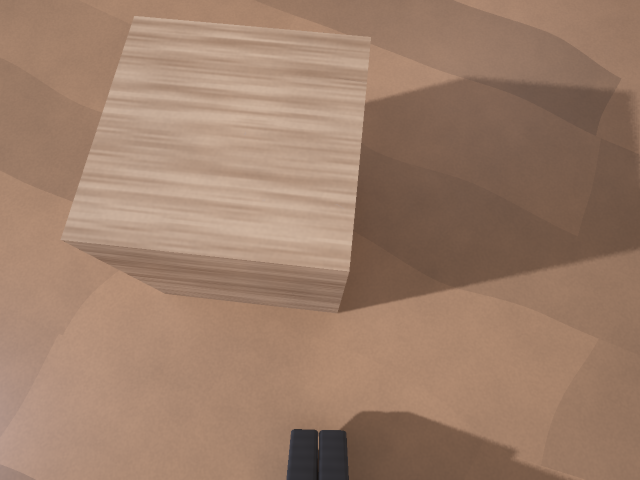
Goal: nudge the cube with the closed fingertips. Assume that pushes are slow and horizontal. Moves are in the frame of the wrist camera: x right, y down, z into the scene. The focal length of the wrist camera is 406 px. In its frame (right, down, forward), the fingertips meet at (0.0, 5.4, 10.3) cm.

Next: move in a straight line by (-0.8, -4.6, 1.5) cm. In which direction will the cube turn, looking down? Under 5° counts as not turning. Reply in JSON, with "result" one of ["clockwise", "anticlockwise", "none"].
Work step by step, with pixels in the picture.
The push goes from (318, 450) to (291, 267).
In the picture, it goes mostly up.
The center of mass is at (251, 186). Projected to the push's height, it's at (261, 216).
The push's line passes right of the center of mass.
Pushing up, right of the center of mass, turns it counterclockwise.
Answer: {"result": "anticlockwise"}
